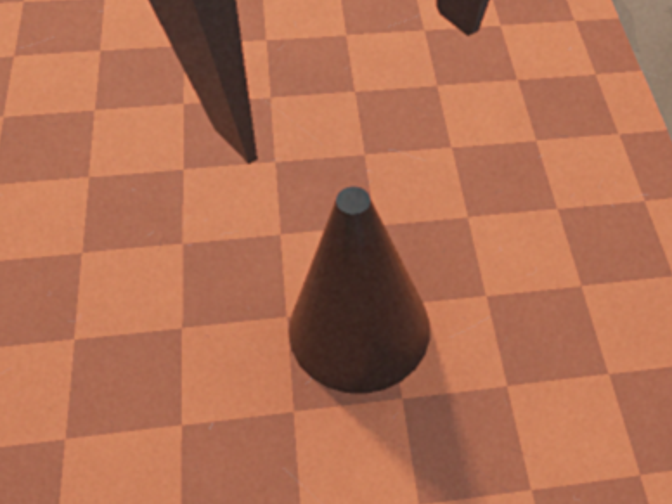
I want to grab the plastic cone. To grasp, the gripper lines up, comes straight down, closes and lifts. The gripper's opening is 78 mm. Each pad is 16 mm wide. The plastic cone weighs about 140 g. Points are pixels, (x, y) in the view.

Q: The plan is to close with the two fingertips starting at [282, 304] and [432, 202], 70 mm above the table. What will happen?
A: It's held firmly, and lifts cleanly.
